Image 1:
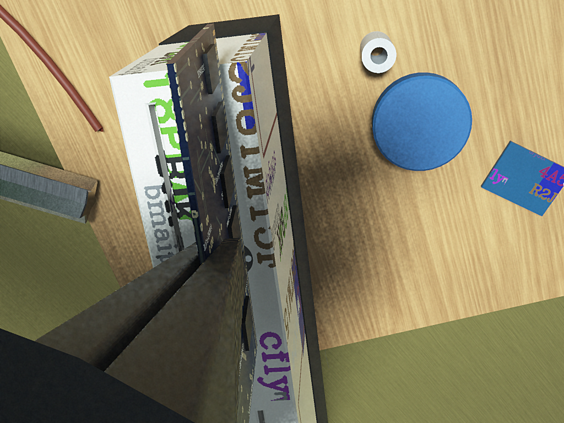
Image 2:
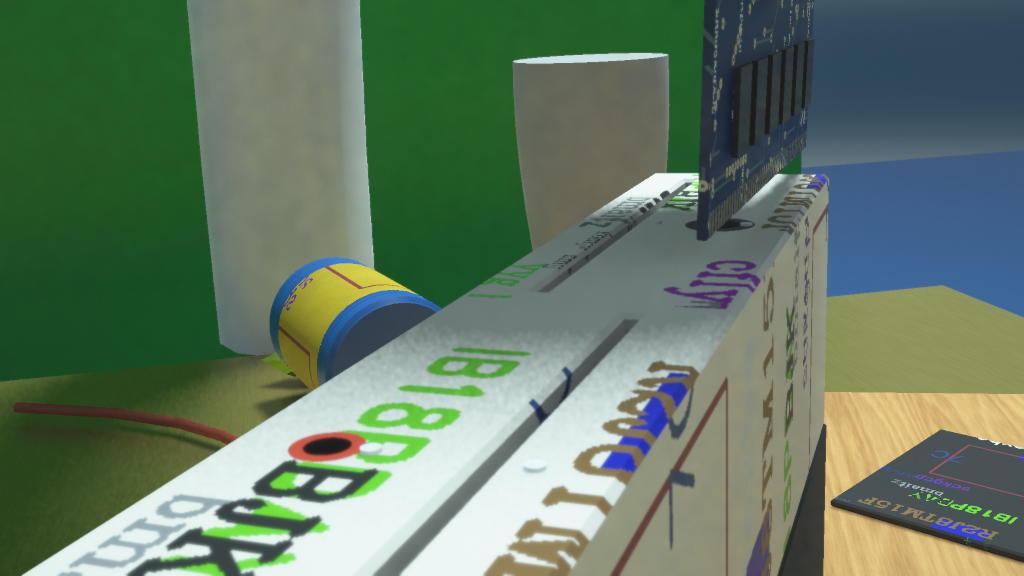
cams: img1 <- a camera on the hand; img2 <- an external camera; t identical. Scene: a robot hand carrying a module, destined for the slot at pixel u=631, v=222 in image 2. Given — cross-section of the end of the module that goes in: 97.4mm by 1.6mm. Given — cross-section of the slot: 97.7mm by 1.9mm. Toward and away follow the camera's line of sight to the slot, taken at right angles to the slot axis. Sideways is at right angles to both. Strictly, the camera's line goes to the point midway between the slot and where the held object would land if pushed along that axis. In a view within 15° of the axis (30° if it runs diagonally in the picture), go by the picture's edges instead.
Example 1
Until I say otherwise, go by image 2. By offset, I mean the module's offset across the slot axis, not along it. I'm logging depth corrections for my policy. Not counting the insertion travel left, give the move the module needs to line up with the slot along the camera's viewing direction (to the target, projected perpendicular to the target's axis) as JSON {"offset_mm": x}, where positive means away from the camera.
{"offset_mm": -15.5}

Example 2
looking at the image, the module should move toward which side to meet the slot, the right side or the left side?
the left side

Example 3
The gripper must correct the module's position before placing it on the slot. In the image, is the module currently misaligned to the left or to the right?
To the right

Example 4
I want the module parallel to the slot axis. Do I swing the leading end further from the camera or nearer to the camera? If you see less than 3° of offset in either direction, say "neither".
neither

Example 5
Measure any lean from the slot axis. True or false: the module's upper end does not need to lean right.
true

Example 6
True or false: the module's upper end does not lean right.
false

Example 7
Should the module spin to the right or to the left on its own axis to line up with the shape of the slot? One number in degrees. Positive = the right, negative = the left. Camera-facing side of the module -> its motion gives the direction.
1.5
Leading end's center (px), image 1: [235, 201]
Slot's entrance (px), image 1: [183, 263]
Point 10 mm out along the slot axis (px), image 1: [176, 279]
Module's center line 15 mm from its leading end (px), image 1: [229, 224]
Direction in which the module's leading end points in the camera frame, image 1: [0.03, -0.41, 0.91]
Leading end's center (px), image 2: [762, 184]
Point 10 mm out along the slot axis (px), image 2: [629, 165]
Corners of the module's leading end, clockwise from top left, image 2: [700, 237], [796, 148], [804, 149], [711, 237]
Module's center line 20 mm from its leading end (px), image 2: [767, 73]
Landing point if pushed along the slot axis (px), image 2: [762, 204]
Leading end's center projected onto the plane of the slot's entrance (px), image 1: [237, 196]
